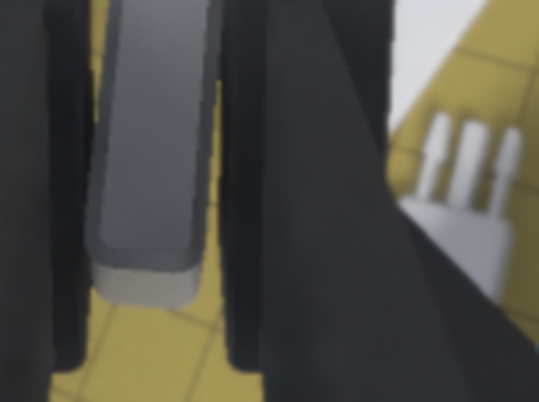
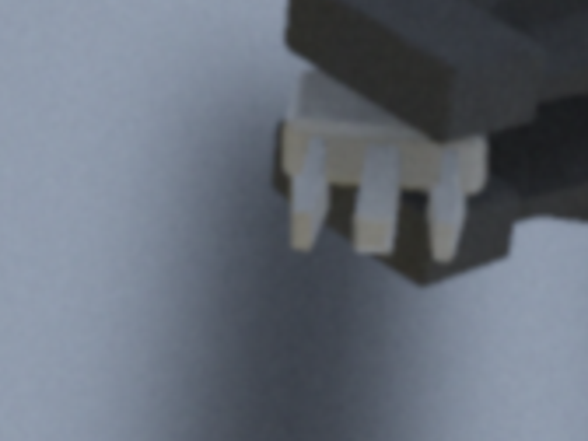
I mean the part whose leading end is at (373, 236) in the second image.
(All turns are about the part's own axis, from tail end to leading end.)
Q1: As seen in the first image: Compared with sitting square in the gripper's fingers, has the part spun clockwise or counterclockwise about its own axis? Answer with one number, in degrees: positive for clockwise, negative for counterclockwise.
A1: 5
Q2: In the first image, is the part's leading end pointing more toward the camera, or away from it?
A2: away
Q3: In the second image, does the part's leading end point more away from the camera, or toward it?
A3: toward
